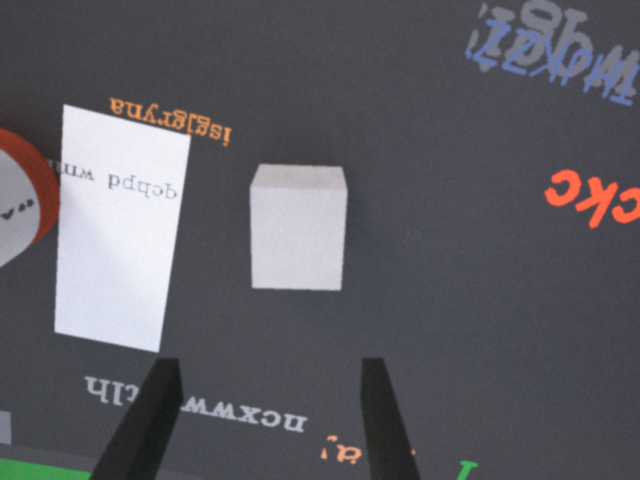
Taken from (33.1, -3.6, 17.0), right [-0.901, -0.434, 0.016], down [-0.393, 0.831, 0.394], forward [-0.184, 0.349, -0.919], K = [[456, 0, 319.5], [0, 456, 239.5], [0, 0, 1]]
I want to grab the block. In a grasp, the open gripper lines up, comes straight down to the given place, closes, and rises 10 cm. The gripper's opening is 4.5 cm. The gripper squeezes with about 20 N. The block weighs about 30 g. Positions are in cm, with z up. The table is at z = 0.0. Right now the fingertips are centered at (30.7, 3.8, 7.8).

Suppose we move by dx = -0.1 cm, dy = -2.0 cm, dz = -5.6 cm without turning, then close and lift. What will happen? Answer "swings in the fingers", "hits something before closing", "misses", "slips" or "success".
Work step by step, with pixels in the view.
Open fingertips: (244, 230) and (373, 230)
Their height above the table: 2.2 cm
Way in: clear.
The fingers overlap it by 0.8 cm from their tips.
Width at the pads: 3.0 cm
Once gripped, the pads press on it head-on.
Weight: about 30 g
Center of mass: (298, 224), 0.1 cm horizontally from the middle of where it's gripped
The pads can hold that.
Answer: success
